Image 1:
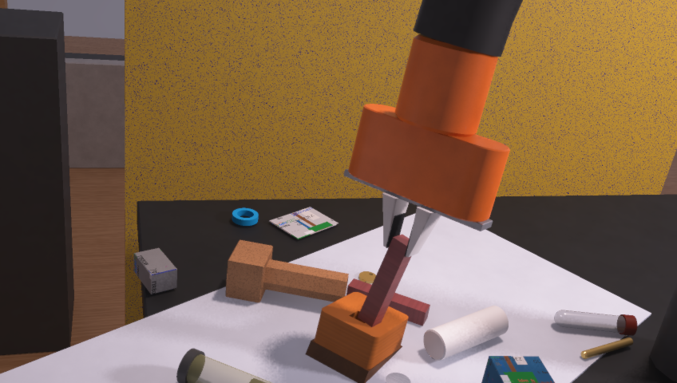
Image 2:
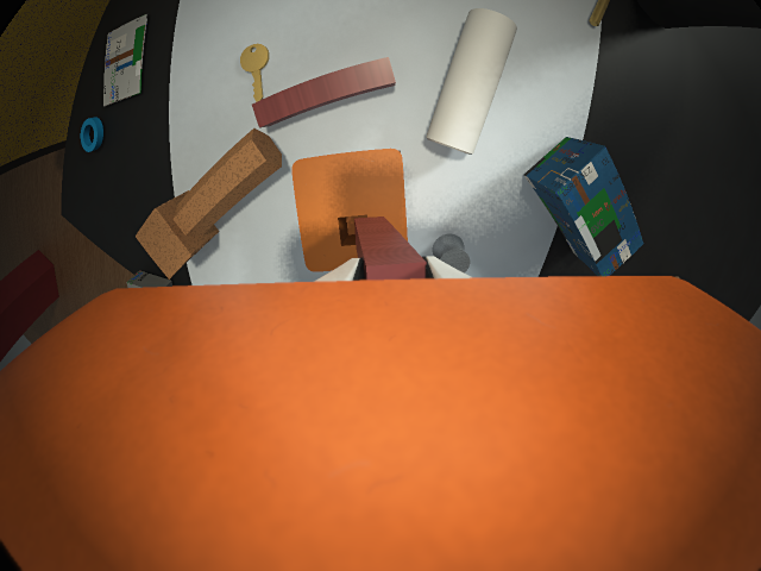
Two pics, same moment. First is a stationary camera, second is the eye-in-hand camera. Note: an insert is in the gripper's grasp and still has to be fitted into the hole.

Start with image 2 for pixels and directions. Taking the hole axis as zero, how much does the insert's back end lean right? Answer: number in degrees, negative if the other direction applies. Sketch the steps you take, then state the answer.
Leading end at (369, 231)
50 mm back along its center line: (382, 258)
If it were straight, that would be at (360, 260)
The difference has a component of 21.7 px right
At about 2.75 px/mm, that's 21.7 / 2.75 = 7.9 mm
Its back end leans asin(7.9 / 50) = 9° that way, so its leading end points left
=> 9
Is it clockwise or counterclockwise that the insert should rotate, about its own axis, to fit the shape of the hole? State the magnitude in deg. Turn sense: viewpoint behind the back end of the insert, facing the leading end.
3° counterclockwise
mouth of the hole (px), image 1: (361, 316)
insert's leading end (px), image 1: (369, 319)
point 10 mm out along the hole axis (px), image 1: (363, 306)
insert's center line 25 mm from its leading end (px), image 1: (380, 296)
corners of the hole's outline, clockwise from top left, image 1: (348, 315), (358, 310), (373, 318), (364, 323)
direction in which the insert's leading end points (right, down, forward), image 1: [-0.35, 0.87, 0.35]
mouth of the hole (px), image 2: (354, 230)
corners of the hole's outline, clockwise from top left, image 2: (337, 217), (367, 214), (370, 243), (341, 246)
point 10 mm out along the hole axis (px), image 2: (351, 234)
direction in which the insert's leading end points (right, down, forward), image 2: [-0.16, -0.38, 0.91]
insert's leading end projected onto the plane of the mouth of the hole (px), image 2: (370, 231)
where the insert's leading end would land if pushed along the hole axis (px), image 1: (368, 321)
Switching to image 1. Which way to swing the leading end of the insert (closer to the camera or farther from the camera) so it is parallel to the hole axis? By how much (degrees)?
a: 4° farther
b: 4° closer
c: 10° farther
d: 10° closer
b
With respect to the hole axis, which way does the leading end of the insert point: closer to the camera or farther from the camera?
farther
